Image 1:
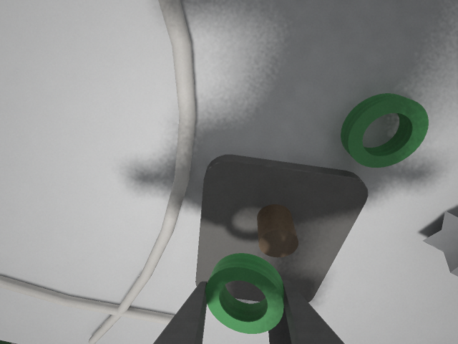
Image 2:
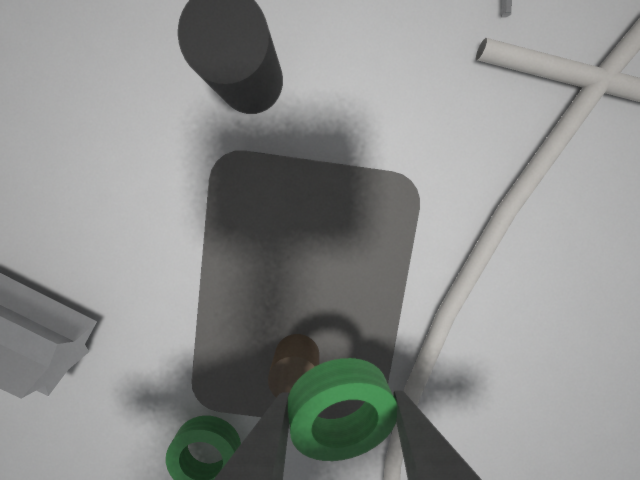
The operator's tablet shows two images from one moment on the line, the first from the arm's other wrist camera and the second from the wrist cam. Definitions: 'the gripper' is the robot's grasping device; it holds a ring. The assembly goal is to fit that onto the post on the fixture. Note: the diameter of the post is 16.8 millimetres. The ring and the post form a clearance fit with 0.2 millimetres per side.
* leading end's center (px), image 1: [246, 284]
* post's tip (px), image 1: [278, 244]
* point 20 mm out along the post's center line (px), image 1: [285, 288]
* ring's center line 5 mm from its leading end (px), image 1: [244, 294]
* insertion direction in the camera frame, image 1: [0.06, -0.50, 0.86]
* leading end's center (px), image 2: [338, 396]
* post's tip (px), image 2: [293, 380]
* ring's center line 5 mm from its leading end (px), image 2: [342, 412]
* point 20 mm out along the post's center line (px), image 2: [287, 425]
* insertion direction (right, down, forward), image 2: [0.00, -0.14, 0.99]
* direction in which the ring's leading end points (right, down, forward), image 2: [-0.17, -0.39, 0.90]
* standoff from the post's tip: 0.0158 m
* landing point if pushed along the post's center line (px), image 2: [335, 365]
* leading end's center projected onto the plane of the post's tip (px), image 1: [246, 251]

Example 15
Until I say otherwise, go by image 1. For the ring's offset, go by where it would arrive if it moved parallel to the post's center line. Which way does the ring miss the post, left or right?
left

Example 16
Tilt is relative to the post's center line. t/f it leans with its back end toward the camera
true

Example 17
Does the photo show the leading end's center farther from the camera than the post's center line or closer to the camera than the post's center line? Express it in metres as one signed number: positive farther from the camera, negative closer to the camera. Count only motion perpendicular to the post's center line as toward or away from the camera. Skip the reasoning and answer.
0.0036

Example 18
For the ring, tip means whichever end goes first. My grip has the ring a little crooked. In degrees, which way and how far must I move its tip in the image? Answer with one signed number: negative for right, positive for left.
8°

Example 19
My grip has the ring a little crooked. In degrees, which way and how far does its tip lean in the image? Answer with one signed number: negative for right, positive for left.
-8°

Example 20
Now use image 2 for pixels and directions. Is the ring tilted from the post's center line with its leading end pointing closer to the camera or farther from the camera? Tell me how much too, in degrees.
closer, 15°

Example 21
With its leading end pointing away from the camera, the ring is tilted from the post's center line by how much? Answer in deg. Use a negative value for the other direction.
-15
